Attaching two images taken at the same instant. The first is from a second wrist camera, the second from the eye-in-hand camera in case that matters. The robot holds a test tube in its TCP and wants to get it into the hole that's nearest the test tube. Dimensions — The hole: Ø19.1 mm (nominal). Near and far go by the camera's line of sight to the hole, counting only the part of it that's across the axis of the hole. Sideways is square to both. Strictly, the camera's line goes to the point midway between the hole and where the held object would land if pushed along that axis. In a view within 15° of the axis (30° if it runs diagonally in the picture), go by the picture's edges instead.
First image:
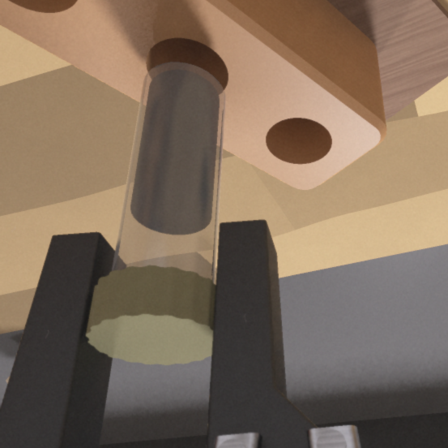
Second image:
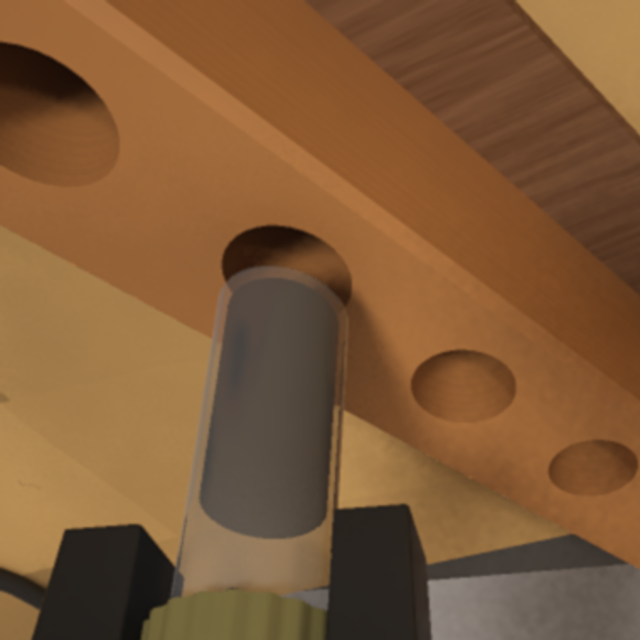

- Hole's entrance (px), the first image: (188, 71)
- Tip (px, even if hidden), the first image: (185, 91)
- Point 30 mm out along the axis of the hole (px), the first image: (177, 166)
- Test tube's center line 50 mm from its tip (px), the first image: (165, 273)
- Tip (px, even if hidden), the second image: (285, 311)
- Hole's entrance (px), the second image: (288, 278)
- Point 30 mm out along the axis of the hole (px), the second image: (272, 429)
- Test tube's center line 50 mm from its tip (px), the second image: (254, 600)
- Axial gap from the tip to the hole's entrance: 7 mm
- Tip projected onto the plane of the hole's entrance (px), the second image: (288, 279)
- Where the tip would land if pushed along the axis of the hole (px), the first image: (187, 71)

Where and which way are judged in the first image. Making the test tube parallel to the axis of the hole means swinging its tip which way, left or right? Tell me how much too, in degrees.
0°

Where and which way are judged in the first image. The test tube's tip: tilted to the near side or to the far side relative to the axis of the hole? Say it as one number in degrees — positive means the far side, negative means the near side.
0

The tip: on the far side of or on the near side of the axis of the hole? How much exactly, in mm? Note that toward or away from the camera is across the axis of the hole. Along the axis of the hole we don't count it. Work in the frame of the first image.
0 mm
